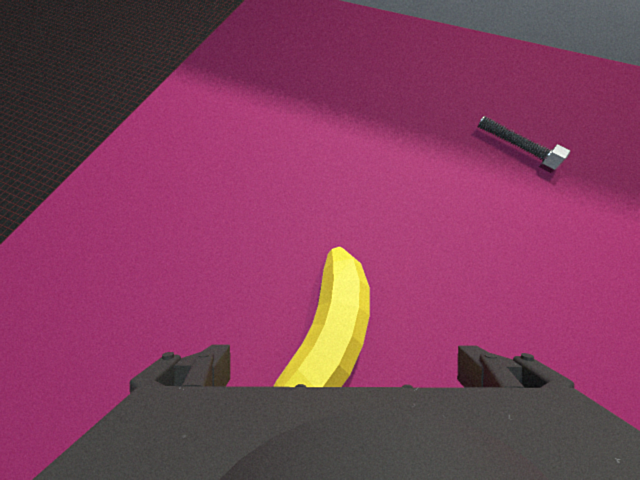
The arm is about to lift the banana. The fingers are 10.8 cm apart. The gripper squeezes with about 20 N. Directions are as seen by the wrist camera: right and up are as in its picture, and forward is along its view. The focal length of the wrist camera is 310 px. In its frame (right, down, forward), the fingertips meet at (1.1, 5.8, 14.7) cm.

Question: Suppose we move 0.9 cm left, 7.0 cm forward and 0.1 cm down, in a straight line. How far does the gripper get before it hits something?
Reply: About 6.3 cm

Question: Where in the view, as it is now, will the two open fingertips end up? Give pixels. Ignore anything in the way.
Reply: (246, 324) and (399, 324)

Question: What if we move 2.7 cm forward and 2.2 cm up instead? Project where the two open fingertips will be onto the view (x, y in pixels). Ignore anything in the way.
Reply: (244, 305) and (436, 305)

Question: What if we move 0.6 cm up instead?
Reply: (230, 350) and (457, 351)

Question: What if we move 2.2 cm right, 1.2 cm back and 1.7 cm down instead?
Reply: (273, 411) and (520, 413)

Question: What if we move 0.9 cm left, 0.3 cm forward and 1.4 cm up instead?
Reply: (212, 330) and (435, 331)

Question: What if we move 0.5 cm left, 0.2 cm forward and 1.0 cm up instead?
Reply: (221, 339) and (445, 340)

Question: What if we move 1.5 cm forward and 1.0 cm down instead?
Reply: (238, 369) and (444, 370)

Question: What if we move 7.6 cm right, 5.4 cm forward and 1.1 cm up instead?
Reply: (371, 313) and (538, 313)
